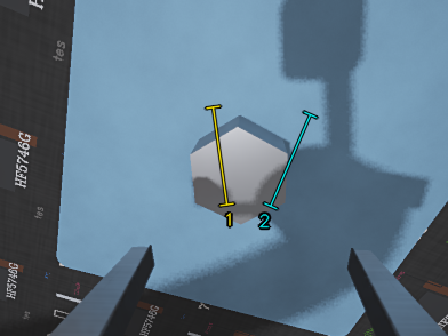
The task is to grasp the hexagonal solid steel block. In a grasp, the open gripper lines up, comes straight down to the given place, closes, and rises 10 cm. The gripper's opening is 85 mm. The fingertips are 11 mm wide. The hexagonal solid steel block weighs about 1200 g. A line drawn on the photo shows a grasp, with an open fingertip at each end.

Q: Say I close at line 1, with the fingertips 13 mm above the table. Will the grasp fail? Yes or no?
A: Yes
